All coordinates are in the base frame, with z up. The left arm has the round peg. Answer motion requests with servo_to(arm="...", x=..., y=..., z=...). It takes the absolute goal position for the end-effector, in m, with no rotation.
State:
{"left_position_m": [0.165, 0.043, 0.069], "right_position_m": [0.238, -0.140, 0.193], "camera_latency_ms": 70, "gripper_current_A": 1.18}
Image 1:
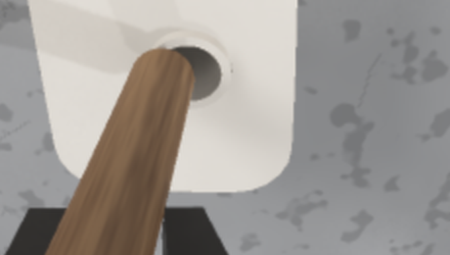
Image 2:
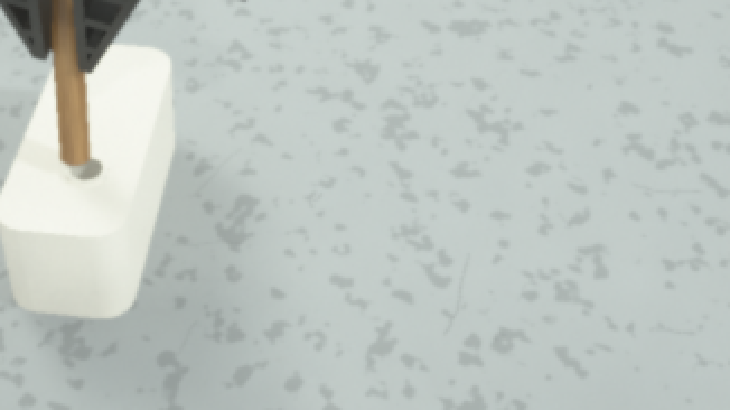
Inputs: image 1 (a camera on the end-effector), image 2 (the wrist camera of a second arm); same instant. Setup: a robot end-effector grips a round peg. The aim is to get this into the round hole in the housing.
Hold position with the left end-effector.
servo_to(arm="left", x=0.165, y=0.043, z=0.069)
